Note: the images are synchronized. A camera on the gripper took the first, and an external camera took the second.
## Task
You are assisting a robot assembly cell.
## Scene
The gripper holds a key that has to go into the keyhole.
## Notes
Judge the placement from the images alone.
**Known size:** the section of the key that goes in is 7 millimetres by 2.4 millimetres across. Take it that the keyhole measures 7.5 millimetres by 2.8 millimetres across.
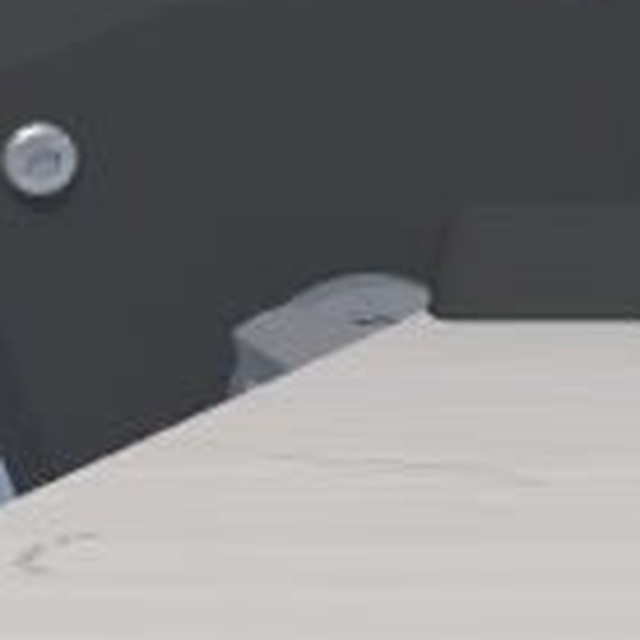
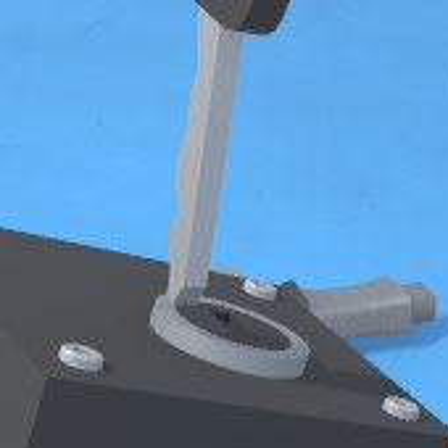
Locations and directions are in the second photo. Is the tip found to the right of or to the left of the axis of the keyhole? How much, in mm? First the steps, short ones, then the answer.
Tip at x=181, y=300, keyhole at x=234, y=325
Gap along the axis ≈ 3.0 mm
Pushed straight in, it lands at x=172, y=326
Its miss has a component of 58.1 px left
Scale that way ≈ 9.65 px/mm
Offset = 58.1 / 9.65 = 6.0 mm
Final answer: 6.0 mm left

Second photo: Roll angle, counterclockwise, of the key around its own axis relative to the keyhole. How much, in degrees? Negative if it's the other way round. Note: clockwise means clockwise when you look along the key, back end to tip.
-7

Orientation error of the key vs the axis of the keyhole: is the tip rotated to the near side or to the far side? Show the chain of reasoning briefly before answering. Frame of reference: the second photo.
If it were straight, the key would be seen about 75° from end-on
It's seen about 69° from end-on
Its back end leans 75 - 69 = 6° to the near side, so its tip points to the far side
Final answer: Far side

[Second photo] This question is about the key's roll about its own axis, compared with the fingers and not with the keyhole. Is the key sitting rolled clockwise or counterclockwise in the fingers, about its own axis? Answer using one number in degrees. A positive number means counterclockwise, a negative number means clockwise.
+10

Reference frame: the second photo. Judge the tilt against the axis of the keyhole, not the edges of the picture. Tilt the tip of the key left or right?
Left

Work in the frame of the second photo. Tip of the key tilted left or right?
Right

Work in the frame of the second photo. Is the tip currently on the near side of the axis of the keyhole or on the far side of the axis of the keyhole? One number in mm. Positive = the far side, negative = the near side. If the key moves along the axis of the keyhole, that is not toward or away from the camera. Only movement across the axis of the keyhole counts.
-8.3
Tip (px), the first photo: x=281, y=327
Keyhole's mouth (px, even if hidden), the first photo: x=371, y=419
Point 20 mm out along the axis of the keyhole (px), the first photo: x=502, y=538
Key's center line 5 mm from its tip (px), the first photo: x=304, y=340
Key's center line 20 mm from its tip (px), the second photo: x=206, y=119
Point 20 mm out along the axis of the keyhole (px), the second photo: x=287, y=159
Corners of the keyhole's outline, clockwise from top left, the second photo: x=208, y=310, x=230, y=314, x=260, y=340, x=237, y=336
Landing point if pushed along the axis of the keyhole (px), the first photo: x=265, y=312

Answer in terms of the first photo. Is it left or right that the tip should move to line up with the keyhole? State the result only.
Right

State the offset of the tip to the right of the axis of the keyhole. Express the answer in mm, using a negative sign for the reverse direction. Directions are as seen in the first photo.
-6.6
